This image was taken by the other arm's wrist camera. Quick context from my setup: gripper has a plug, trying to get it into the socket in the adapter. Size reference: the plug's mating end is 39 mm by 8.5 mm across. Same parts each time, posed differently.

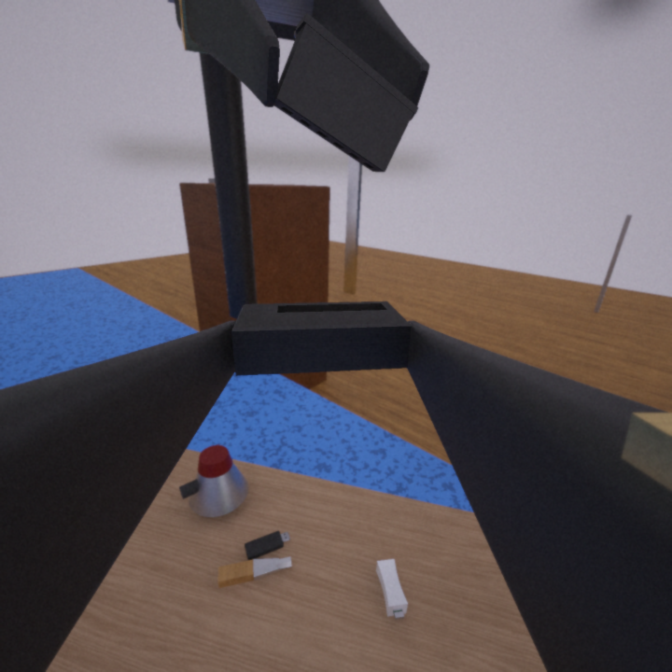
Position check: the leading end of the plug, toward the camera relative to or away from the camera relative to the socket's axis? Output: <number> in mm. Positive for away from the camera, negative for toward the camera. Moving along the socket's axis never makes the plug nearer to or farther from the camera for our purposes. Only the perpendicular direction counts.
-2.2
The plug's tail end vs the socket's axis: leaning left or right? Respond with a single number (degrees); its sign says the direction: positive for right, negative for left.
25
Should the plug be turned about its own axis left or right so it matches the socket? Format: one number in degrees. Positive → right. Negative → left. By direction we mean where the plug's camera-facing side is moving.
-15
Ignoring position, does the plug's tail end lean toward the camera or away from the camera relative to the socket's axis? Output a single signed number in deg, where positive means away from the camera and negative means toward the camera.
5
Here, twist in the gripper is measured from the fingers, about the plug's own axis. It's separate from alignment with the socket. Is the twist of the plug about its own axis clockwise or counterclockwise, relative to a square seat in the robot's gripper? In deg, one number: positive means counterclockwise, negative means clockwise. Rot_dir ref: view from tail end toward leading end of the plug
-1
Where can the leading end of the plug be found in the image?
(330, 140)
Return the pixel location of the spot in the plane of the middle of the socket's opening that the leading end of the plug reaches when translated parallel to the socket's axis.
(329, 309)

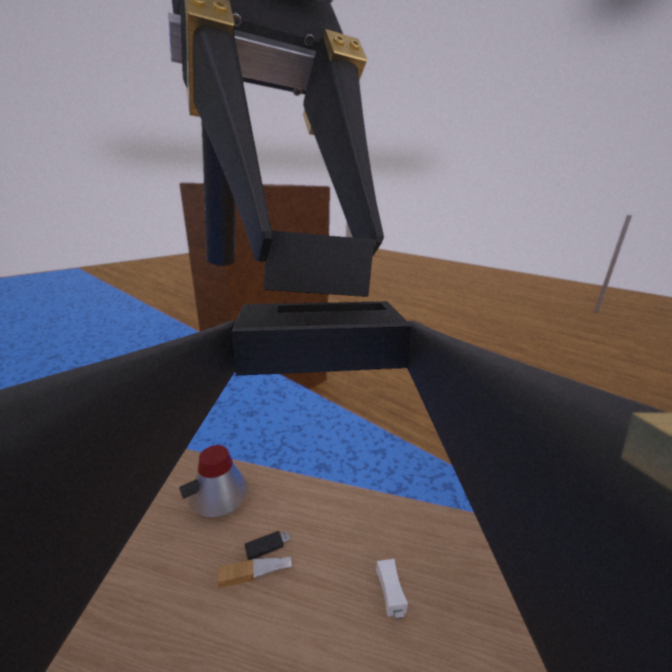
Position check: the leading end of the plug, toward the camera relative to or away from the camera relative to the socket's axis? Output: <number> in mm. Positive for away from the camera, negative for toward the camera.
7.4
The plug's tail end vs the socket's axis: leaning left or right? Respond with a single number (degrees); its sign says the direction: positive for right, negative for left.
4
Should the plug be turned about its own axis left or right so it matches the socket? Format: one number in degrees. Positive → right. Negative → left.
2
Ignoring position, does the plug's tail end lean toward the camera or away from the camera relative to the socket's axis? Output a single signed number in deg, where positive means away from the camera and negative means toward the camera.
7
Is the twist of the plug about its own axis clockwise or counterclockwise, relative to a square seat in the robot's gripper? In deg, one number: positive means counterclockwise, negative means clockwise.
-18
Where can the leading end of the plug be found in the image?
(316, 292)
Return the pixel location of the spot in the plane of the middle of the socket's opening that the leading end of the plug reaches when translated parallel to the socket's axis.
(316, 302)

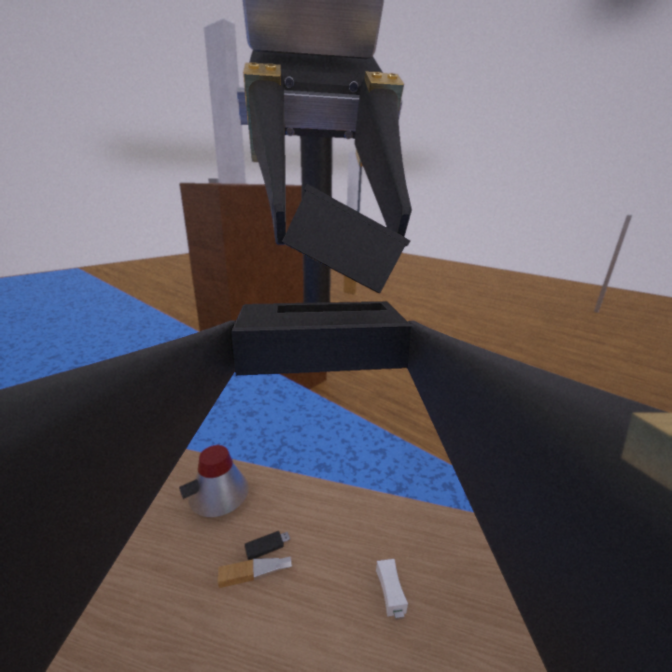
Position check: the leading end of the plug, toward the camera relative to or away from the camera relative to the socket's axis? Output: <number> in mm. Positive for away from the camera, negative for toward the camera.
3.2
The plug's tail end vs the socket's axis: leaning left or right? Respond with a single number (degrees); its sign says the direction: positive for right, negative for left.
27
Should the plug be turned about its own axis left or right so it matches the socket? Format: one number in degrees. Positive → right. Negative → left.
9
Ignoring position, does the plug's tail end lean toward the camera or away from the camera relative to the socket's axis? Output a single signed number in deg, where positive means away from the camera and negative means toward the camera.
11
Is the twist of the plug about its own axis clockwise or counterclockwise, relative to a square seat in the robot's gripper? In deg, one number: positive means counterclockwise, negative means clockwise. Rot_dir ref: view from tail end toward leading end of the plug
-7
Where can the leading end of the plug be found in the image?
(331, 268)
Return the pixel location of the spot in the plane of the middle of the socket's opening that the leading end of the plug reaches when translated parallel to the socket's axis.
(331, 305)

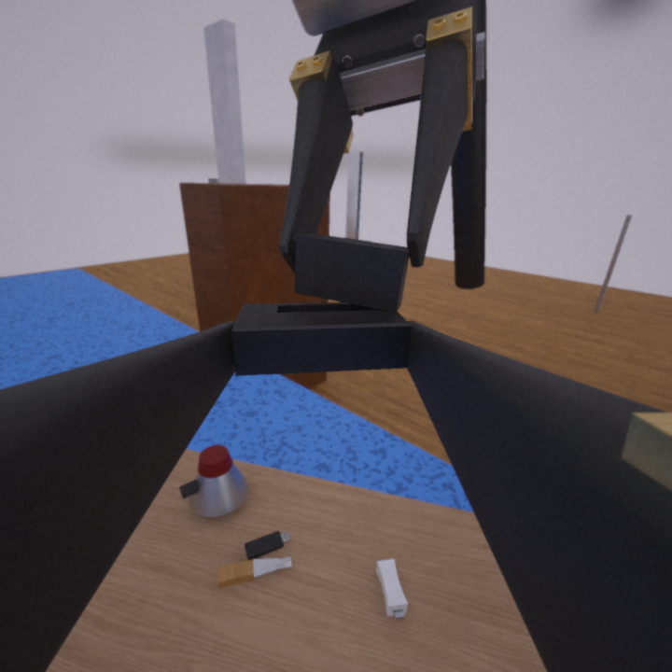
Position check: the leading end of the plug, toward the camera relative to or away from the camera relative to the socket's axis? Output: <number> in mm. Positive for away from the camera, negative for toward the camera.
1.6
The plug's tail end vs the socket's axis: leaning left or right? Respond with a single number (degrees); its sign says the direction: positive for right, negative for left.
4
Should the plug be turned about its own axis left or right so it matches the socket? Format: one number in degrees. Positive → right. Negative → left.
27
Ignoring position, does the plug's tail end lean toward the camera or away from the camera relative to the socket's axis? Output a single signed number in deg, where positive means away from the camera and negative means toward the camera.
-4
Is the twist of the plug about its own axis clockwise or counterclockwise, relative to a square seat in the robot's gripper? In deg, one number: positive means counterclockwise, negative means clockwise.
0
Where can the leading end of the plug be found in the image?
(346, 299)
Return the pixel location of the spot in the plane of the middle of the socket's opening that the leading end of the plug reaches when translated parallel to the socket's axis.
(346, 306)

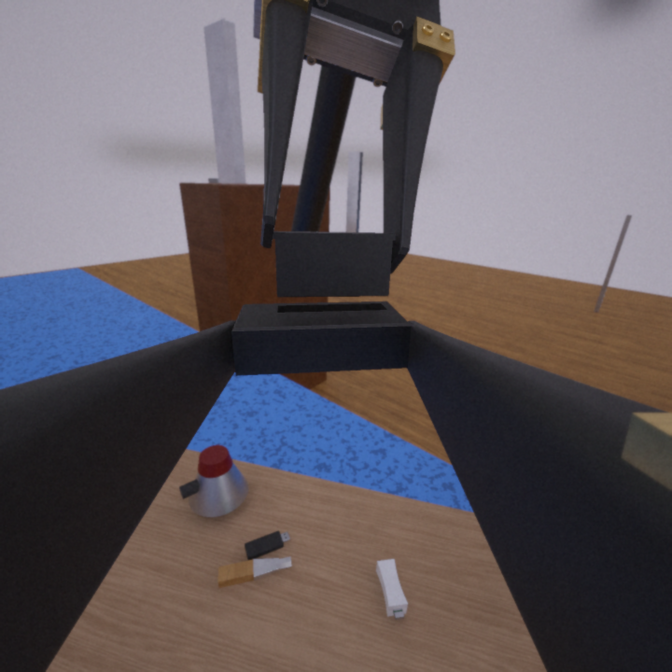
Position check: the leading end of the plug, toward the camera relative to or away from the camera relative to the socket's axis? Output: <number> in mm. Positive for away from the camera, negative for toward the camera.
-2.3
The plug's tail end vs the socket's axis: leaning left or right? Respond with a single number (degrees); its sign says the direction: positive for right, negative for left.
0
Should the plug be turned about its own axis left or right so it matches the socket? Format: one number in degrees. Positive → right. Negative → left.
0
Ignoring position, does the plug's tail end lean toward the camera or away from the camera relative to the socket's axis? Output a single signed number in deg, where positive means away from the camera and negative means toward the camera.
2
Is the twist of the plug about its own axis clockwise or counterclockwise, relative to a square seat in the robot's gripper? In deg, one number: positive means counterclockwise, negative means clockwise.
-1
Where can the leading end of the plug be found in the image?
(332, 294)
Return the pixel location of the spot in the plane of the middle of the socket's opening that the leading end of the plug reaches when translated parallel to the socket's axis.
(332, 309)

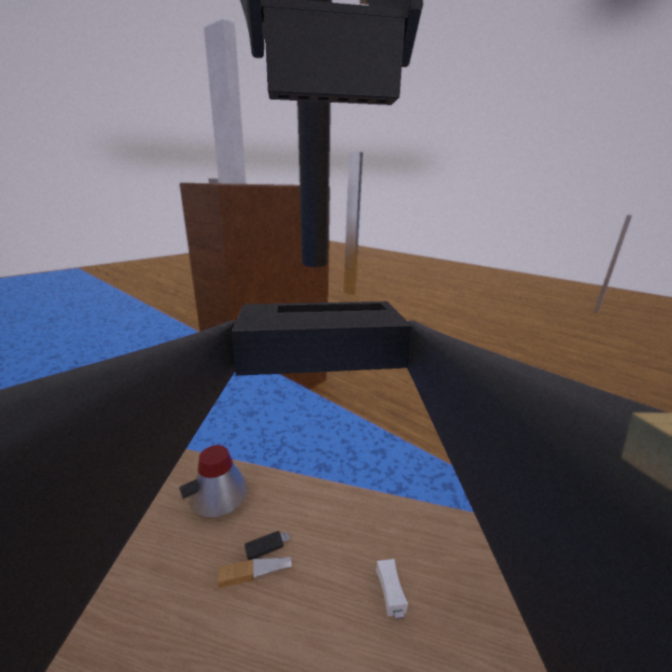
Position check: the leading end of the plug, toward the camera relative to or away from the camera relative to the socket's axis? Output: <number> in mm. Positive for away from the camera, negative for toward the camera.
0.0
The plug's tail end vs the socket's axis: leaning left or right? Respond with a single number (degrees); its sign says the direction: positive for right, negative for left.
0
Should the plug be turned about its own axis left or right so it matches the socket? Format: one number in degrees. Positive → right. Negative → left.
0
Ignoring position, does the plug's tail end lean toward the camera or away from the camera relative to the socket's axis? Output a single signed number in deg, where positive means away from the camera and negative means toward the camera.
0
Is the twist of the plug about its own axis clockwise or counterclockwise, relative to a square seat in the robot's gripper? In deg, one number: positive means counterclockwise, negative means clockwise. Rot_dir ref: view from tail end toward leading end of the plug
0
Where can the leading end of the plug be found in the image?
(333, 99)
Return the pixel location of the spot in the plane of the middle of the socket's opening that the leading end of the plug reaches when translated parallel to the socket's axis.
(331, 307)
